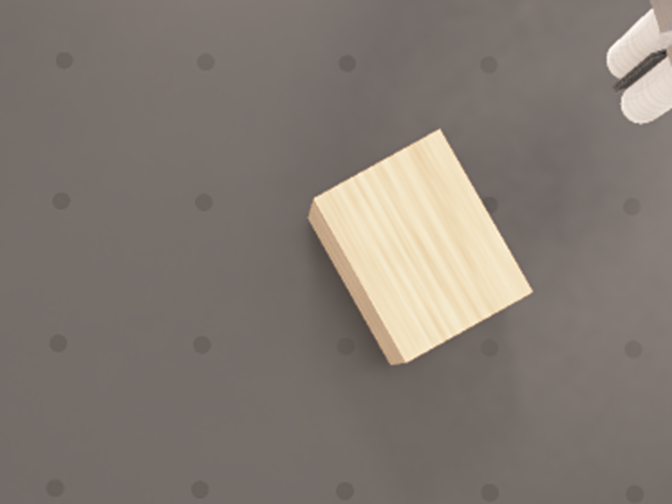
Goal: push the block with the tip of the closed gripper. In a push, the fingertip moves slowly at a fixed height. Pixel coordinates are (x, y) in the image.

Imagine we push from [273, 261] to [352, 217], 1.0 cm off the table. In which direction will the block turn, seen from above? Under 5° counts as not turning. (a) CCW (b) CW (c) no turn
b
